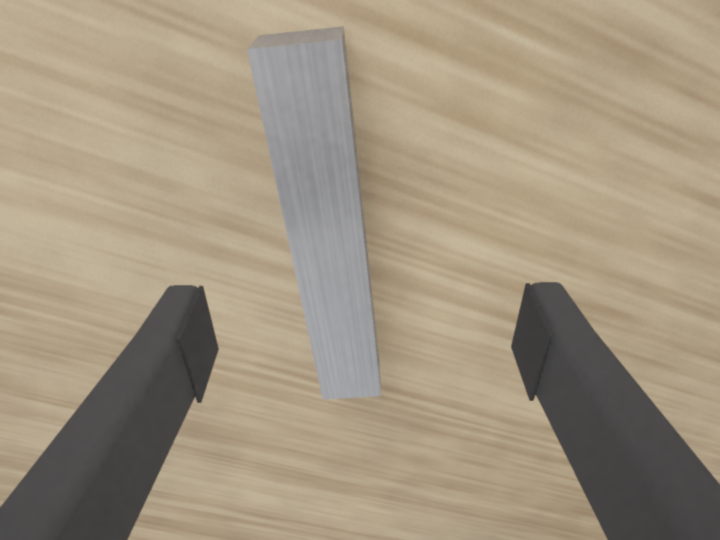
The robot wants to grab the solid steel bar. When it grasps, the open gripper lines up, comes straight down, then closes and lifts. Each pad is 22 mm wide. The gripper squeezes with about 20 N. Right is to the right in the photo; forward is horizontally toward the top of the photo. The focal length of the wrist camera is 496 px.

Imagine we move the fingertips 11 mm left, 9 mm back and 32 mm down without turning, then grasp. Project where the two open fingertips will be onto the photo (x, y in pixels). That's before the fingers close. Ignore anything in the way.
[205, 274] and [452, 272]

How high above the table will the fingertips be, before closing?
23 mm

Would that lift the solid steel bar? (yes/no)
no

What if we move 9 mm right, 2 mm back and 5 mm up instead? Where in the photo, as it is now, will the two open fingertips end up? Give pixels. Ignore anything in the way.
[241, 338] and [554, 335]

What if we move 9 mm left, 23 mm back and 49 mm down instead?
[230, 276] and [448, 275]

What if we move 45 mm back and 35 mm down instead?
[255, 345] and [471, 343]

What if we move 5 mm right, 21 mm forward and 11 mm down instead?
[227, 228] and [540, 225]
